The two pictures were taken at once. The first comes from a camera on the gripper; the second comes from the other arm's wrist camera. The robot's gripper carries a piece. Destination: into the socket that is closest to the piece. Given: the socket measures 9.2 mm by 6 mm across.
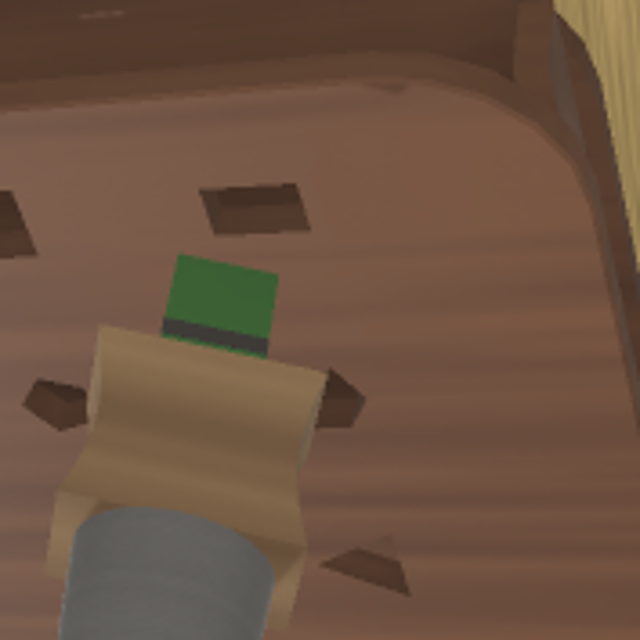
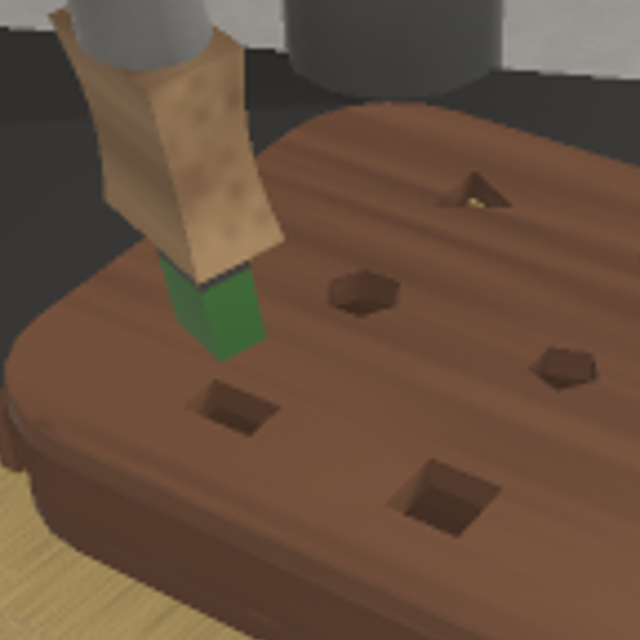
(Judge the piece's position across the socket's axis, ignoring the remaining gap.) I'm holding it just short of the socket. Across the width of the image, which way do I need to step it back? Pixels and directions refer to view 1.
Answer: To the right.
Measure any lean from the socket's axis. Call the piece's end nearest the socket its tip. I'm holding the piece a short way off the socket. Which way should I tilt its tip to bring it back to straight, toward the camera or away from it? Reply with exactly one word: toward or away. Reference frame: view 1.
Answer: toward
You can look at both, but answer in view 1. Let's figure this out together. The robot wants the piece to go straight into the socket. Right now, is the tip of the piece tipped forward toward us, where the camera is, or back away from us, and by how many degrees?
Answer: Back away from us, 6.6 degrees.
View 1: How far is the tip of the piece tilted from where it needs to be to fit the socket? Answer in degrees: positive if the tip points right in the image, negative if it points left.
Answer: -1.6°
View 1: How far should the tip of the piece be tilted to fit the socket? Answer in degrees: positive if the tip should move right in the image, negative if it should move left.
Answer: +1.6°
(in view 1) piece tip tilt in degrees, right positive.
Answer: -1.6
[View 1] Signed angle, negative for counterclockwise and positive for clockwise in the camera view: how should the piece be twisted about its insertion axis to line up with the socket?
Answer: -22.2°
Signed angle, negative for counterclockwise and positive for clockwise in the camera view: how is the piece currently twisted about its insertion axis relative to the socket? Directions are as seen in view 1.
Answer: 22.2°
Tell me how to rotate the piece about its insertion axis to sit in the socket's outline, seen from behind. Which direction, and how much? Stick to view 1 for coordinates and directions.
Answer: Counterclockwise, 22.2 degrees
